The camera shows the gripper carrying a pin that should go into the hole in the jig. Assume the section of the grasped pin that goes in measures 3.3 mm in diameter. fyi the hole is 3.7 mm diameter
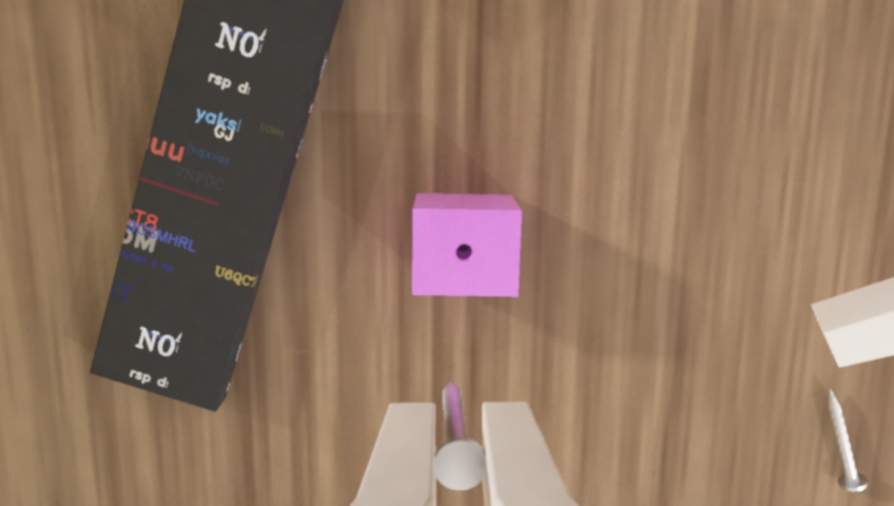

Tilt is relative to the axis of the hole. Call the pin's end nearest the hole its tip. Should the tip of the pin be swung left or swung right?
It should be swung right.
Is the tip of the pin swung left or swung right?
It's swung left.
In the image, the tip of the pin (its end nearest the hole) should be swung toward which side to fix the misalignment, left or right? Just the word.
right
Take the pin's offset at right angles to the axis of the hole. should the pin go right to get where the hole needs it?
yes
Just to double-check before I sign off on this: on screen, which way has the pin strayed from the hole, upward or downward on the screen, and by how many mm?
Downward, 13.8 mm
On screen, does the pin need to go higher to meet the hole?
Yes
